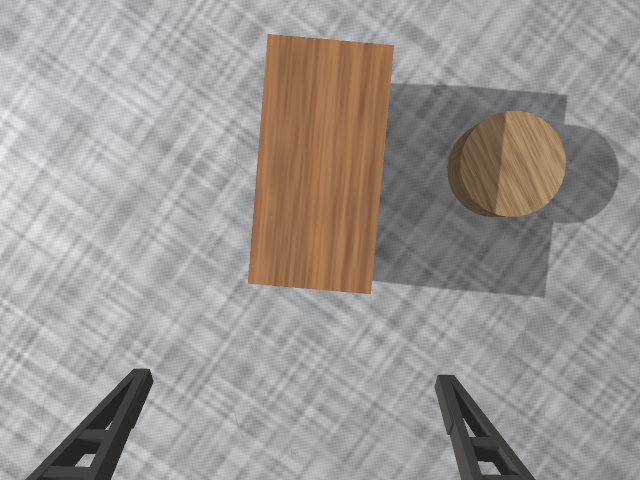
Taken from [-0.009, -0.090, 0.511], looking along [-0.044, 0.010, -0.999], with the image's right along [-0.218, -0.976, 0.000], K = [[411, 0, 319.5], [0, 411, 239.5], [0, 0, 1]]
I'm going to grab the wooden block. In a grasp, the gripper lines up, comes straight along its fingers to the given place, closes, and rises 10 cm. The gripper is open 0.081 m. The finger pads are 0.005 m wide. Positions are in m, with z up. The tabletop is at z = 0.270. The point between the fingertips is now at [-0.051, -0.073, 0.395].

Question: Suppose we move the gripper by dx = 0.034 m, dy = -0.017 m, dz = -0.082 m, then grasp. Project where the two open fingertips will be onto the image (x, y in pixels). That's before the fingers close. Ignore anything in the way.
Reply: [239, 235] and [407, 238]

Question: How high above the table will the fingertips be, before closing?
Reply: 0.043 m

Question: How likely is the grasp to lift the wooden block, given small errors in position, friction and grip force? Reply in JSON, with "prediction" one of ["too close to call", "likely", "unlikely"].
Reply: {"prediction": "likely"}

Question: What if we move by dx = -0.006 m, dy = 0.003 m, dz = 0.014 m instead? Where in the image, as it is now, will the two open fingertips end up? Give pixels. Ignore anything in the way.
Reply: [122, 419] and [442, 425]

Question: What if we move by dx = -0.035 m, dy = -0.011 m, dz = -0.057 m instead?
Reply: [251, 397] and [440, 400]

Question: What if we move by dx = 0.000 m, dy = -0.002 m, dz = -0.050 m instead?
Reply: [207, 328] and [406, 332]

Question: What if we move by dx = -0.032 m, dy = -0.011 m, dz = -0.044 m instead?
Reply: [242, 405] and [447, 409]
